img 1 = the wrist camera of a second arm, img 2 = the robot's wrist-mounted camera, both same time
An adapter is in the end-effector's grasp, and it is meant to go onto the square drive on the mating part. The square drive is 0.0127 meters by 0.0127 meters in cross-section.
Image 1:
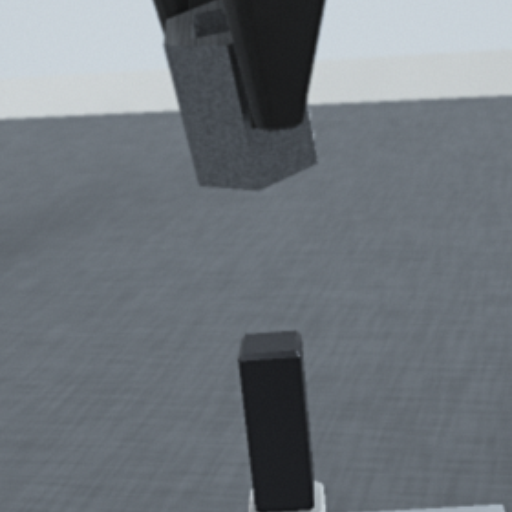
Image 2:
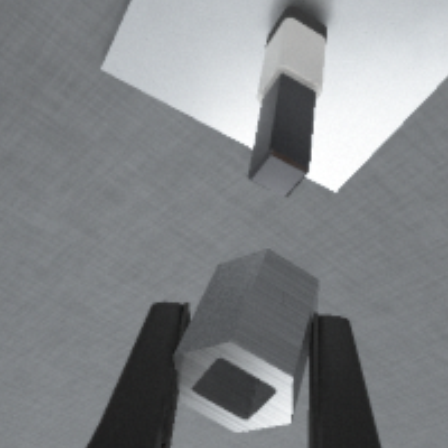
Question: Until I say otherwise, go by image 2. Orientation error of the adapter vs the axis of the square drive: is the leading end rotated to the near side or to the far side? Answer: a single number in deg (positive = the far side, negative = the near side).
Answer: 10
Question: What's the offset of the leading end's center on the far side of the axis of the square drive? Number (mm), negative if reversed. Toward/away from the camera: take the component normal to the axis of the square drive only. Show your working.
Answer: Image 2: leading end at [268, 293], square drive at [278, 176]
Image 1: leading end at [257, 160], square drive at [269, 342]
Let g be the gap along the axis, d the offset away from image 2's camera, and s the offset to the right in image 2
s ≈ 1.3 mm
In image 2 it looks 26.5 mm out along the axis: 0.67 g + 0.74 d = 26.5
In image 1 it looks 1.3 mm across the axis (right is positive): 0.93 d - 0.36 s = 1.3
Solving: g = 37.5 mm, d = 1.9 mm
Answer: 1.9
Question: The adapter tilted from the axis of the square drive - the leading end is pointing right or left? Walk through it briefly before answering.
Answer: Leading end at [268, 293]
20 mm back along its center line: [245, 357]
If it were straight, that would be at [258, 370]
The difference has a component of 15.0 px left
At about 4.9 px/mm, that's 15.0 / 4.9 = 3.1 mm
Its back end leans asin(3.1 / 20) = 9° that way, so its leading end points right
Answer: right
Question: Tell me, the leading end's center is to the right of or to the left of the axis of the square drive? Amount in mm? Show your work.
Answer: Leading end at [268, 293], square drive at [278, 176]
Gap along the axis ≈ 37.4 mm
Pushed straight on, it lands at [282, 182]
Its miss has a component of 4.9 px right
Scale that way ≈ 3.75 px/mm
Offset = 4.9 / 3.75 = 1.3 mm
Answer: right, 1.3 mm
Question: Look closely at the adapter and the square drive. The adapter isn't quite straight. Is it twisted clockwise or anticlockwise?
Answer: anticlockwise
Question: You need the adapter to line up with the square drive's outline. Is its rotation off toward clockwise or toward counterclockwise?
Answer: It's off toward counterclockwise.
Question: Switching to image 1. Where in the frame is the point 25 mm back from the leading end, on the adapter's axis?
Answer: [230, 37]
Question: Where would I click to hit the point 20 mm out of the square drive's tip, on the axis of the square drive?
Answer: [260, 249]
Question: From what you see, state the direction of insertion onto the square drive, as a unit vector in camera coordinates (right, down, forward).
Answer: [0.10, 0.92, 0.38]
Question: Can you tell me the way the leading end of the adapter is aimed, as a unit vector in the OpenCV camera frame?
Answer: [0.20, 0.80, 0.56]
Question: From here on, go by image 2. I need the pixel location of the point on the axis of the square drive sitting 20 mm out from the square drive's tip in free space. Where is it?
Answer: [270, 231]
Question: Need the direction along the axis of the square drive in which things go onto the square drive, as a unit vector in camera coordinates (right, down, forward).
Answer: [0.09, -0.74, 0.67]
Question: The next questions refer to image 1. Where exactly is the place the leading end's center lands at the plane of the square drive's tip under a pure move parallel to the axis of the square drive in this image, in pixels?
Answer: [275, 337]
